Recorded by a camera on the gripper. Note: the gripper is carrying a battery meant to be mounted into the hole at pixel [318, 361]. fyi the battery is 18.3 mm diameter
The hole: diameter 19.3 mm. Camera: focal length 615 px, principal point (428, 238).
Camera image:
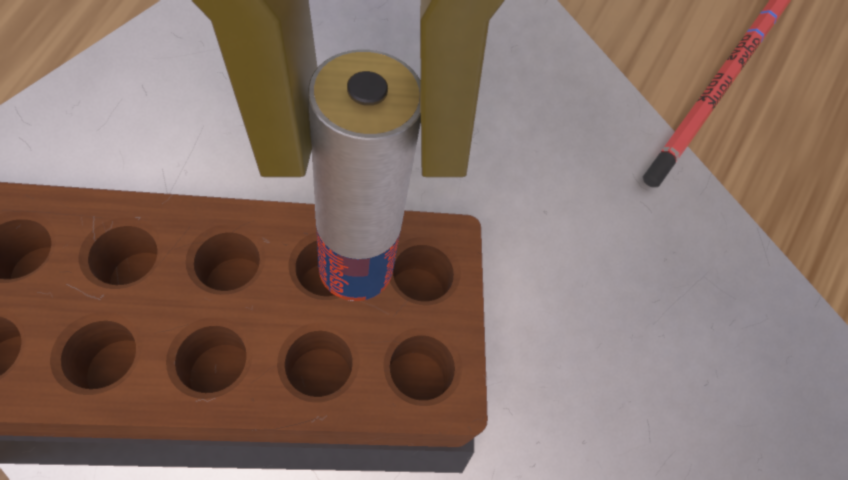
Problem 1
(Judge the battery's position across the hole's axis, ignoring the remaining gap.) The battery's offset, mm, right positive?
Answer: 9.8 mm

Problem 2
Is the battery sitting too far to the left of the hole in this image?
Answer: No

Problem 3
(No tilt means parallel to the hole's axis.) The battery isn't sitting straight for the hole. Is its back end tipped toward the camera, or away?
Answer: Away

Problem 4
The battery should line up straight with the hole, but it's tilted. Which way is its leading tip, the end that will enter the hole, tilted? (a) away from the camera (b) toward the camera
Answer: b

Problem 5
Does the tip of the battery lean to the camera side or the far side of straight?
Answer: It leans to the camera side, by 2°.

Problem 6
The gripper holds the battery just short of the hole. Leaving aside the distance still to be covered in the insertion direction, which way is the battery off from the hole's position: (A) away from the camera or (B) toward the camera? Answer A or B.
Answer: A

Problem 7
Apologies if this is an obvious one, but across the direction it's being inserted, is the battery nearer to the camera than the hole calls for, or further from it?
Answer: further
